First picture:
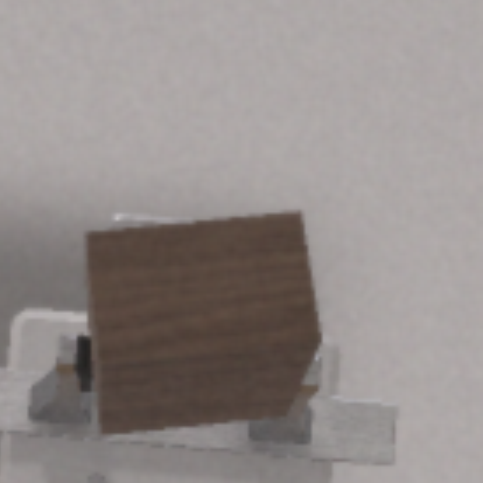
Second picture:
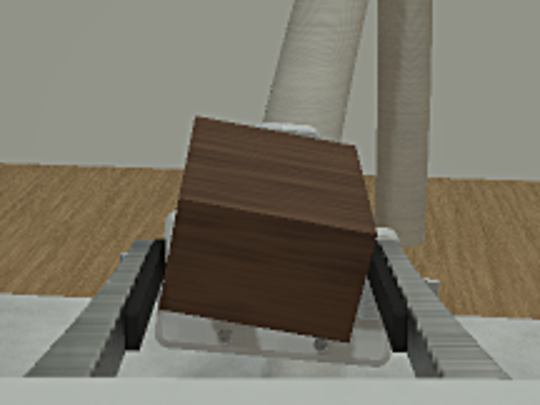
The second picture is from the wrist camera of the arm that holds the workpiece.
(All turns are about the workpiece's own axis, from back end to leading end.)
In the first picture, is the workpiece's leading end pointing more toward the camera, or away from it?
Toward
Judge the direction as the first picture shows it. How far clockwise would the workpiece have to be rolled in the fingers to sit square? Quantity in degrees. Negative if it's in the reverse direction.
11
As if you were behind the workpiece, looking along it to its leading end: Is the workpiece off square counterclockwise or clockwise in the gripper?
Clockwise
